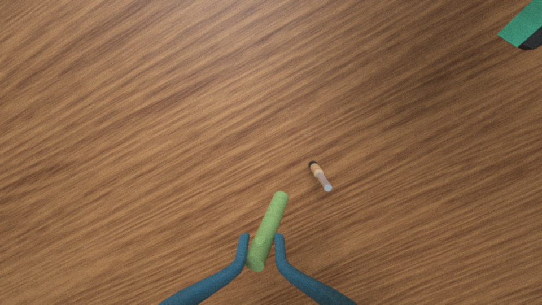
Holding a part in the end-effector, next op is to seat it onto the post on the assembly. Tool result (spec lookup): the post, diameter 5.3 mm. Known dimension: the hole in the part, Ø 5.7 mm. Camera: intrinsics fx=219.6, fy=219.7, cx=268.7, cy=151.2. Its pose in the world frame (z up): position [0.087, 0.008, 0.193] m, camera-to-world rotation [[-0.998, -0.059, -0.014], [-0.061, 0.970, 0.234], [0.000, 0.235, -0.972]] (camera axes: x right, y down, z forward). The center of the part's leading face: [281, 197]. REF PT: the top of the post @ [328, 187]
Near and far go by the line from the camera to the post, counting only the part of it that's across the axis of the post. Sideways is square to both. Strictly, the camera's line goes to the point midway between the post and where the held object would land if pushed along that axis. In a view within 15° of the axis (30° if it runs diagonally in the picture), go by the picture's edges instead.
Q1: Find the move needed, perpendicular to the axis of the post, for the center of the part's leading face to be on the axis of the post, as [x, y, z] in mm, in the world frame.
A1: [-32.1, -3.9, 0.0]

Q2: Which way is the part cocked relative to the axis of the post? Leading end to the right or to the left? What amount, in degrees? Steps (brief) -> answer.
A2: Leading end at [281, 197]
30 mm back along its center line: [267, 231]
If it were straight, that would be at [284, 223]
The difference has a component of 20.0 px to the left
At about 1.94 px/mm, that's 20.0 / 1.94 = 10.3 mm
Its back end leans asin(10.3 / 30) = 20° that way, so its leading end points to the right
Final answer: 20° right

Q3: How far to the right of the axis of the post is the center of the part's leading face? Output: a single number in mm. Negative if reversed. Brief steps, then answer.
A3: Leading end at [281, 197], post at [328, 187]
Gap along the axis ≈ 10.6 mm
Pushed straight on, it lands at [280, 190]
Its miss has a component of 45.3 px to the left
Scale that way ≈ 1.47 px/mm
Offset = 45.3 / 1.47 = 30.8 mm
Final answer: -30.8

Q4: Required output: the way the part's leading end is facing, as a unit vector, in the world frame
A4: [-0.28, -0.21, -0.94]

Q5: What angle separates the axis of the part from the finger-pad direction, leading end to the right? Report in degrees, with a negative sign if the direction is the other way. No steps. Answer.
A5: 17

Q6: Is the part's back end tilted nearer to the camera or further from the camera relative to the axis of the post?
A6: further

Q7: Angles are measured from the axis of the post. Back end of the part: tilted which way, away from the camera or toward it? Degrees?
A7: Away from the camera, 5°
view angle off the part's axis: 39°
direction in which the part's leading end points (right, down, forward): [0.29, -0.41, 0.86]
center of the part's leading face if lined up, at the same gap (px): [332, 194]
